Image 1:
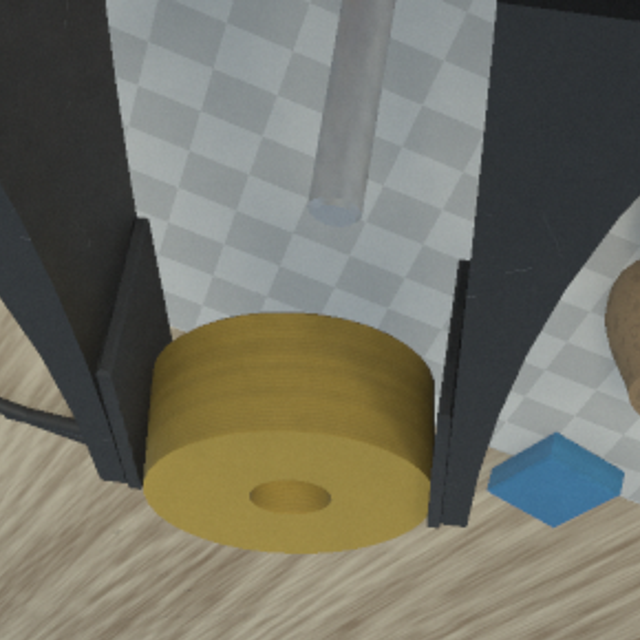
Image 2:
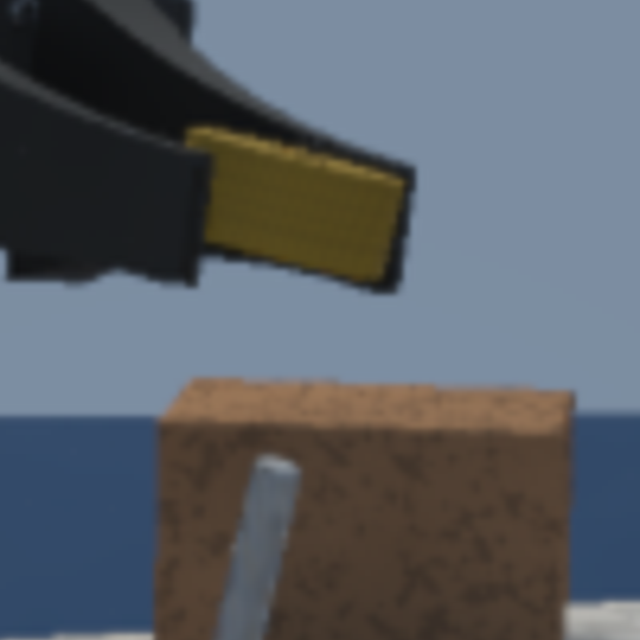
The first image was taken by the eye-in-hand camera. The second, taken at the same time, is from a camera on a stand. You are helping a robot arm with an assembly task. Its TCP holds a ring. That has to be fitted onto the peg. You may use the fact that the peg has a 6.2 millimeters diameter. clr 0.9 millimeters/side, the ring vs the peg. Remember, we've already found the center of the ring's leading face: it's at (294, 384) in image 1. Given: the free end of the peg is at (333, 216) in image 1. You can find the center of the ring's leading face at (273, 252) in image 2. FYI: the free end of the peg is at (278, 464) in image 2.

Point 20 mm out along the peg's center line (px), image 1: (307, 380)
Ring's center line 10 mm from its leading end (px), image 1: (291, 473)
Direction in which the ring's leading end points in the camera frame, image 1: [-0.01, -0.92, 0.40]
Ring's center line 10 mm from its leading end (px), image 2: (293, 175)
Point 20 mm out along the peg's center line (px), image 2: (312, 315)
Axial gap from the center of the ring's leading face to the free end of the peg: 24.8 mm
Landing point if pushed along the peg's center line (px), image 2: (232, 435)
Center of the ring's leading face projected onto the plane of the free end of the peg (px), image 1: (330, 167)
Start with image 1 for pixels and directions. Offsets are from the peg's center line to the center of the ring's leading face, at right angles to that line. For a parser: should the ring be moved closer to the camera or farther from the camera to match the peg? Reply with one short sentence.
It should be moved farther from the camera.
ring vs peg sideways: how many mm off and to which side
1.2 mm, left
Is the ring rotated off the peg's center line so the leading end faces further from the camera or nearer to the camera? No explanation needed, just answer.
Further
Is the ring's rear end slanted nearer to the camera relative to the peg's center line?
Yes
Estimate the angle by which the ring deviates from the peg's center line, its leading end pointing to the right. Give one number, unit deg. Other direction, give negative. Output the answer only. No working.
-6
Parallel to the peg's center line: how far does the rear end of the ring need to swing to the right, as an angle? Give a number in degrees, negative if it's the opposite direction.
-6
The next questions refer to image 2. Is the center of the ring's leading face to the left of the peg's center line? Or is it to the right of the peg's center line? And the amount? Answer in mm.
Left, 6.6 mm
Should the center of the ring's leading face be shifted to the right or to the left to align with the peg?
Right
